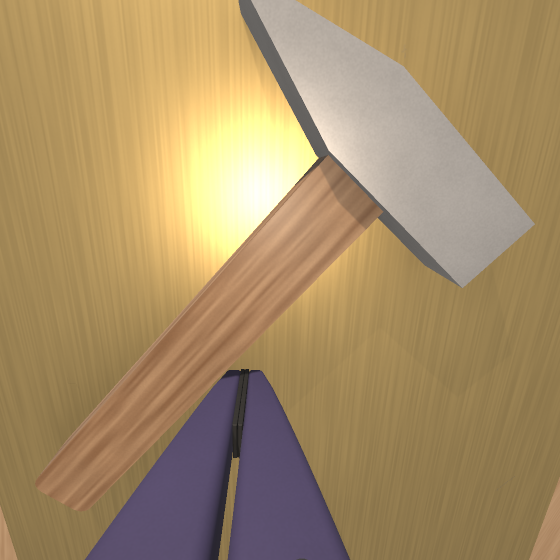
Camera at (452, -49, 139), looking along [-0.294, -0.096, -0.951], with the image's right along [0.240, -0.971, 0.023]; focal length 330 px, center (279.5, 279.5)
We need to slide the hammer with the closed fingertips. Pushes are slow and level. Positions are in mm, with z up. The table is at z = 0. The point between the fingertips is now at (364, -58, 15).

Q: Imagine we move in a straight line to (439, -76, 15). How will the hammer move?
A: It slides, and turns clockwise by about 20° (seen from above).

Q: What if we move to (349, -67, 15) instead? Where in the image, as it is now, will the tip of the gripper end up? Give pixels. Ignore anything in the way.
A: (257, 414)
